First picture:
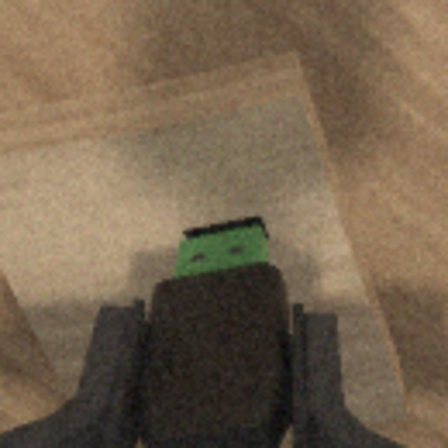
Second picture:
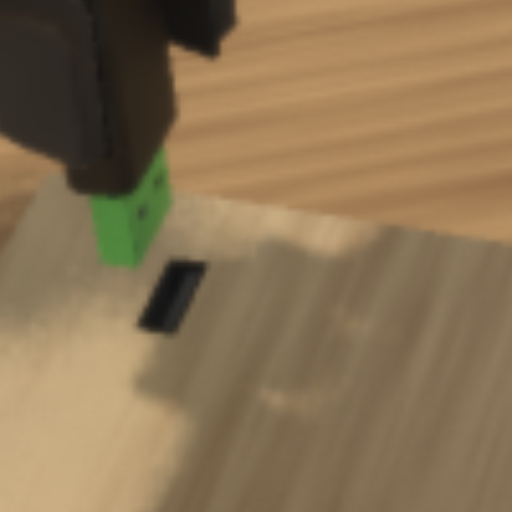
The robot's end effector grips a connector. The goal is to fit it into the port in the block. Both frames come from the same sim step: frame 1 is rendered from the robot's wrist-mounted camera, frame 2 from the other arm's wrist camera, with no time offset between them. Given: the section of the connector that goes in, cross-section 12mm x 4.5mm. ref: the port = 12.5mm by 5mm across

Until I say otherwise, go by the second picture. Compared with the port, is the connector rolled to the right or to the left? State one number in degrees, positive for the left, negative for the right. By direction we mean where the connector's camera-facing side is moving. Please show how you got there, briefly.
Across its leading end, its midline runs from (118, 230) to (156, 235)
Matched to the port, that would run from (118, 230) to (156, 235)
So it's rolled about 0°
So: 0
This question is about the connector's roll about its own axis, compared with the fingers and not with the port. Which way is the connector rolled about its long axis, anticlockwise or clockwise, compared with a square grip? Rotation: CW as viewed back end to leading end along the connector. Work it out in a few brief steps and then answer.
Across its leading end, its midline runs from (118, 230) to (156, 235)
Square in the fingers, that would run from (121, 227) to (154, 239)
So it's rolled about 15° anticlockwise
So: Anticlockwise
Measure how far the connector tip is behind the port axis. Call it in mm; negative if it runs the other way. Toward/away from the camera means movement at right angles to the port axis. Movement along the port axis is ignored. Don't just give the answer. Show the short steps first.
The second picture: leading end at (137, 233), port at (172, 295)
The first picture: leading end at (223, 244), port at (226, 234)
Let g be the gap along the axis, d the offset away from the second picture's camera, and s the offset to the right in the second picture
s ≈ -3.0 mm
In the second picture it looks 7.5 mm out along the axis: 0.73 g + 0.68 d = 7.5
In the first picture it looks 1.5 mm out along the axis: 0.59 g - 0.57 d + 0.58 s = 1.5
Solving: g = 7.9 mm, d = 2.5 mm
So: 2.5
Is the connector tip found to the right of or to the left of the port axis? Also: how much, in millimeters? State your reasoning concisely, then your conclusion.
Leading end at (137, 233), port at (172, 295)
Gap along the axis ≈ 7.9 mm
Pushed straight in, it lands at (144, 284)
Its miss has a component of 26.2 px to the left
Scale that way ≈ 8.84 px/mm
Offset = 26.2 / 8.84 = 3.0 mm
So: 3.0 mm left
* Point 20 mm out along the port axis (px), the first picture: (219, 315)
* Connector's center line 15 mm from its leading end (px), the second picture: (120, 129)
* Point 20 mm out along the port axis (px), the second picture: (155, 163)
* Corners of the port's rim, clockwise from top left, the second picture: (169, 256), (210, 263), (175, 336), (133, 329)
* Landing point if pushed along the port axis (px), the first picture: (226, 214)
